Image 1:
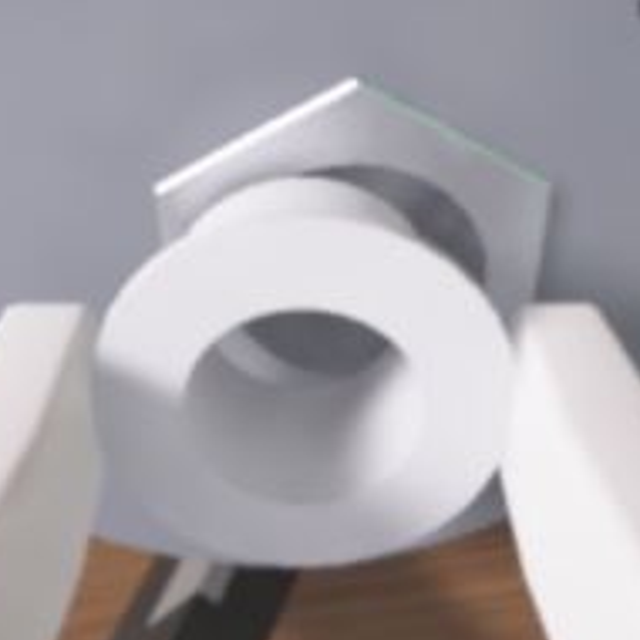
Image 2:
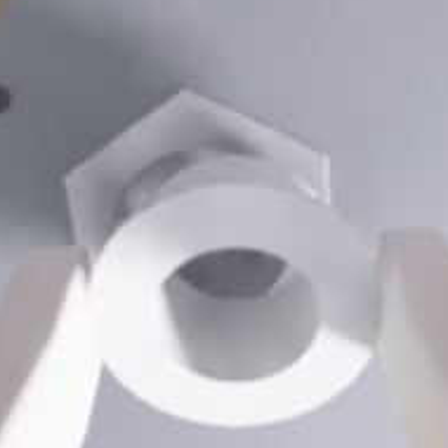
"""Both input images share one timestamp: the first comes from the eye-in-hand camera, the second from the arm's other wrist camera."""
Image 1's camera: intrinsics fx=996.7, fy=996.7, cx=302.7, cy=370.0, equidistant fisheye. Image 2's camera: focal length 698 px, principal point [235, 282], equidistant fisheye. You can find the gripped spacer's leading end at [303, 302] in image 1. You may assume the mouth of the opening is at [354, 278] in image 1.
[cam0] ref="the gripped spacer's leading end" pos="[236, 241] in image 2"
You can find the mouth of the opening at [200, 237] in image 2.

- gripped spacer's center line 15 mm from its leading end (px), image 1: [303, 377]
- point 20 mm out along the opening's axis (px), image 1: [359, 399]
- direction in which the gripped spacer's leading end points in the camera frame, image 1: [0.00, -0.56, 0.83]
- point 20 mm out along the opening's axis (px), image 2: [195, 290]
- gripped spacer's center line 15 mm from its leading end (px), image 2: [236, 294]
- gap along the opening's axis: 3.9 mm
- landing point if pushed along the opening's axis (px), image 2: [235, 232]
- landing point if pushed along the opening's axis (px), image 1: [303, 281]
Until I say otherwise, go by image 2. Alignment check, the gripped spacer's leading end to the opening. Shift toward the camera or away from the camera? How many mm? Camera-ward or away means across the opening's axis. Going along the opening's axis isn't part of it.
1.1 mm away
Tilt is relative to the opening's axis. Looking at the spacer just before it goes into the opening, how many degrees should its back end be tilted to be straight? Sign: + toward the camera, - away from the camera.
+8.3°
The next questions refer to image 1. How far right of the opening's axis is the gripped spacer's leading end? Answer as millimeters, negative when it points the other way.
-5.9
